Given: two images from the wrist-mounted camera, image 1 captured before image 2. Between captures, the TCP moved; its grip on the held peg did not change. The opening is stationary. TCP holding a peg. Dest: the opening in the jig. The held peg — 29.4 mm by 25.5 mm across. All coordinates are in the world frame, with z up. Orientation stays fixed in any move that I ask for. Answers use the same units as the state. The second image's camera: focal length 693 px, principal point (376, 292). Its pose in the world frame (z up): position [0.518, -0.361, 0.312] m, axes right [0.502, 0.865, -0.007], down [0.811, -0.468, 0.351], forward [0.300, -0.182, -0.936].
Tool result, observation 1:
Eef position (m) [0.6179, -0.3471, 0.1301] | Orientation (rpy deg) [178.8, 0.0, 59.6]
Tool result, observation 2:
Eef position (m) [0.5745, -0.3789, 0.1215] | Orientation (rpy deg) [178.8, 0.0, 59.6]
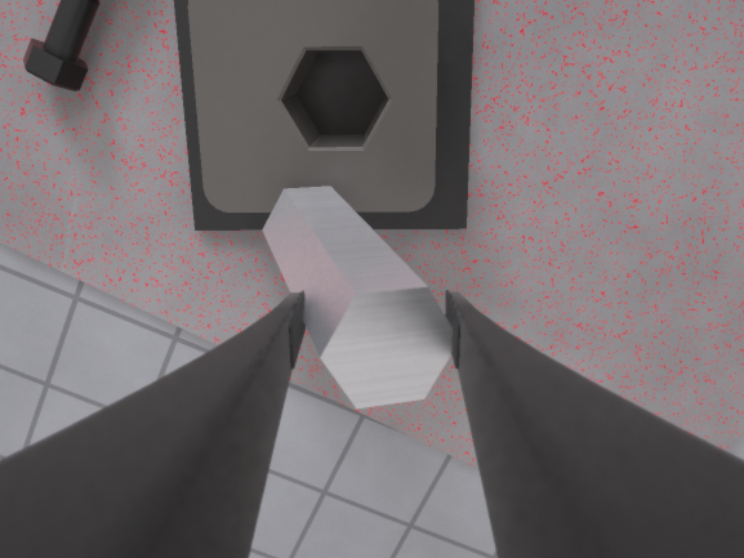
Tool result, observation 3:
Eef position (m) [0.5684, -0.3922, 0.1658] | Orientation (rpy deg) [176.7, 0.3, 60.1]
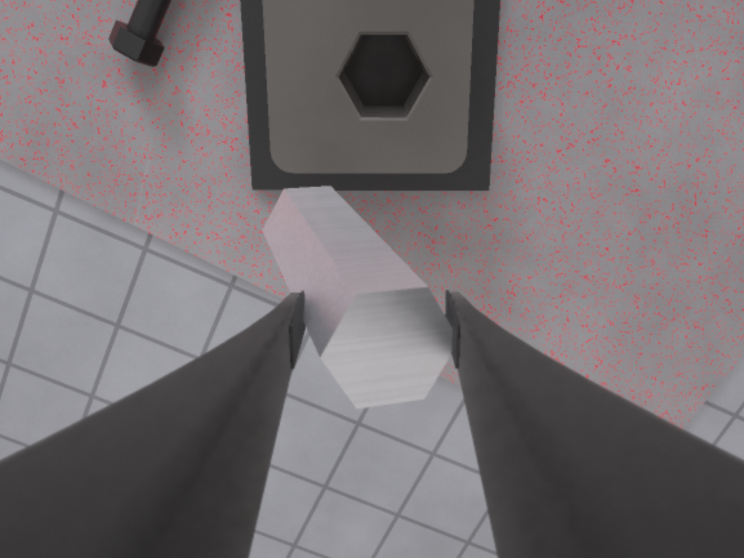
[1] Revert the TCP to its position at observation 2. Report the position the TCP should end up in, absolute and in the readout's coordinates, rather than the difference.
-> [0.5745, -0.3789, 0.1215]
